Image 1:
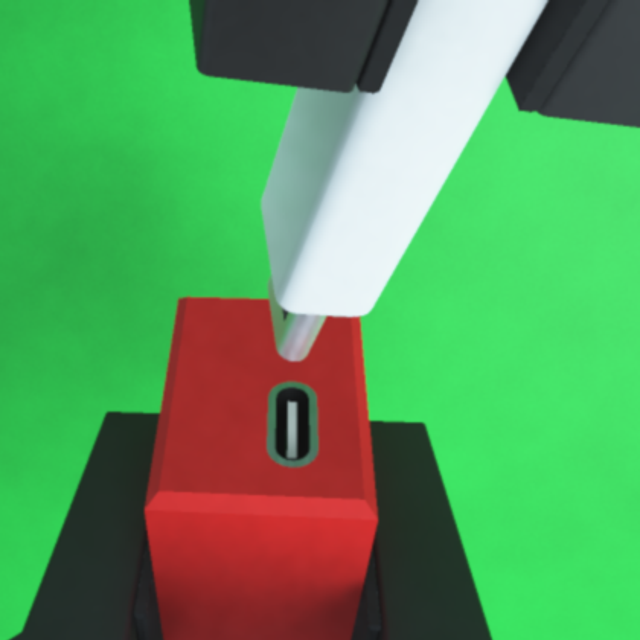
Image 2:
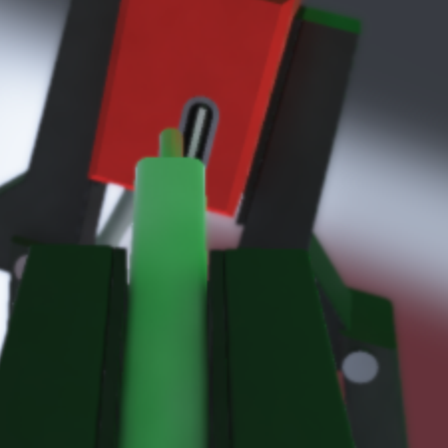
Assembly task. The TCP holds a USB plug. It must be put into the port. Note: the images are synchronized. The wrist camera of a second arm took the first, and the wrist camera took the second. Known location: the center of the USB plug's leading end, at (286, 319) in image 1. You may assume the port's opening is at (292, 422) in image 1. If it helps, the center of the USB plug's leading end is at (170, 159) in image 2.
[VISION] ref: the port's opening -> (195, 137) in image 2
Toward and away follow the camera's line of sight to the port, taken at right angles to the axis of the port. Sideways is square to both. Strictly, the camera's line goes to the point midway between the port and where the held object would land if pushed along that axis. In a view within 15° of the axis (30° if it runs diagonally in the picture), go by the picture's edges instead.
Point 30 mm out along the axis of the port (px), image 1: (319, 71)
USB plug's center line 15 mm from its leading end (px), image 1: (351, 167)
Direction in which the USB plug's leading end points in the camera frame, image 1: [-0.19, 0.49, 0.85]
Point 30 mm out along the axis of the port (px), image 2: (137, 247)
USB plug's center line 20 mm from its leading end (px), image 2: (167, 281)
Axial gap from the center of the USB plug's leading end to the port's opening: 10.6 mm
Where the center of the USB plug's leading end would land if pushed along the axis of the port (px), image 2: (188, 127)
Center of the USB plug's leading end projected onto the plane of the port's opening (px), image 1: (280, 413)
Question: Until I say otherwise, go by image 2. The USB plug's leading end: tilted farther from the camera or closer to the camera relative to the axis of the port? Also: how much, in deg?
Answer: 8° closer
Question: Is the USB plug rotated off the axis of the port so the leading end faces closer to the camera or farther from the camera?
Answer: Closer
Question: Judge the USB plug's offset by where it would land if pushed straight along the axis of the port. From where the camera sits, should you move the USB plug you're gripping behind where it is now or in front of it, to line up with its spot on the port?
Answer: Behind
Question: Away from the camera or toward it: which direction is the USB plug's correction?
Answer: Away from the camera.
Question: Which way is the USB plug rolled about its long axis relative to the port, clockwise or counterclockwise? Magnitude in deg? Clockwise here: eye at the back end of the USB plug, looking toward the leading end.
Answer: 10° counterclockwise
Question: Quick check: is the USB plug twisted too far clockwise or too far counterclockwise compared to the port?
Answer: counterclockwise
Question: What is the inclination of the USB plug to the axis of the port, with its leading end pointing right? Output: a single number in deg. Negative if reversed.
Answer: -15
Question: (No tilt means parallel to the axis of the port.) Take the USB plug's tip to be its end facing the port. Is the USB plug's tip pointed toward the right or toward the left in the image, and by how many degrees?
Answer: Toward the left, 15°
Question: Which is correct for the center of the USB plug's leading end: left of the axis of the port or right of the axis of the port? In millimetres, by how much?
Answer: 1.3 mm left
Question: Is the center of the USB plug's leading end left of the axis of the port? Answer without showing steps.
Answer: Yes
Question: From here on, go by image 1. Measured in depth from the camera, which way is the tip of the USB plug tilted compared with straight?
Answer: Away from the camera
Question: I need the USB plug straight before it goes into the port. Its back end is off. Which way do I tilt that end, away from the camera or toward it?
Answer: Away from the camera.
